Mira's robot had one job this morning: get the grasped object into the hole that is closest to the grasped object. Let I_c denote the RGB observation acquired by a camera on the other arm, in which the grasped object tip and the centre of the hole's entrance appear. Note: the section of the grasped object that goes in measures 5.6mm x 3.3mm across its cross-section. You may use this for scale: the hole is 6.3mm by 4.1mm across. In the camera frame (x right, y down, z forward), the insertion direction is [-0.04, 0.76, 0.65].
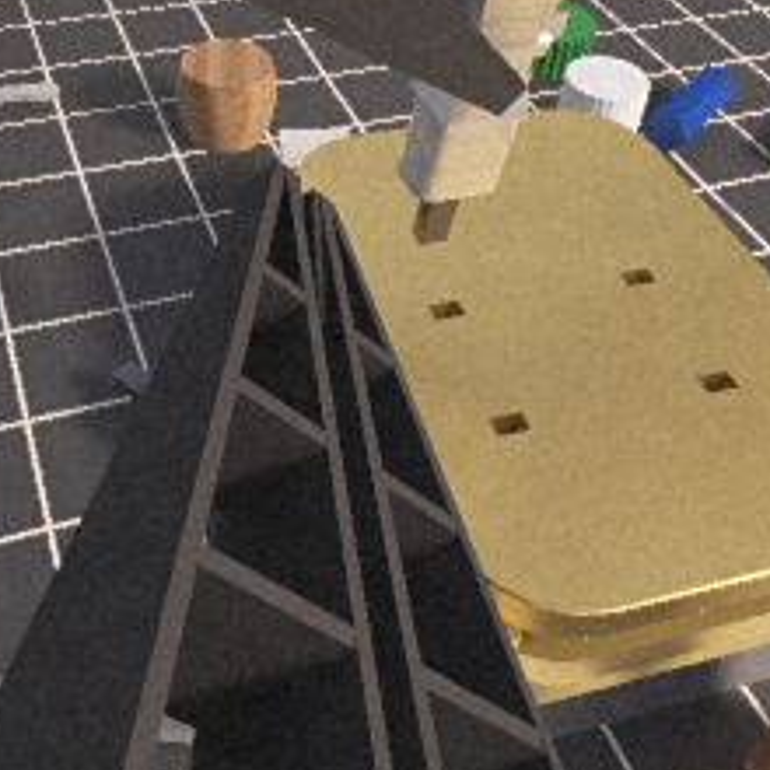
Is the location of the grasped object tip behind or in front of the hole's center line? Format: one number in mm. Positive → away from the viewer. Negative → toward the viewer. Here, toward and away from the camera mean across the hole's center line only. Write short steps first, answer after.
Lower end at (428, 237), hole at (446, 310)
Gap along the axis ≈ 18.4 mm
Pushed straight in, it lands at (415, 311)
Its miss has a component of 7.1 px toward the viewer
Scale that way ≈ 3.69 px/mm
Offset = 7.1 / 3.69 = 1.9 mm
Answer: -1.9

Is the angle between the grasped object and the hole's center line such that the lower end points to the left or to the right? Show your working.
Lower end at (428, 237)
30 mm back along its center line: (470, 98)
If it were straight, that would be at (453, 93)
The difference has a component of 17.3 px to the right
At about 6.41 px/mm, that's 17.3 / 6.41 = 2.7 mm
Its tail end leans asin(2.7 / 30) = 5° that way, so its lower end points to the left
Answer: left

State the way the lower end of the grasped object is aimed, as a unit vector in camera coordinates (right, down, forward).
[-0.12, 0.73, 0.67]
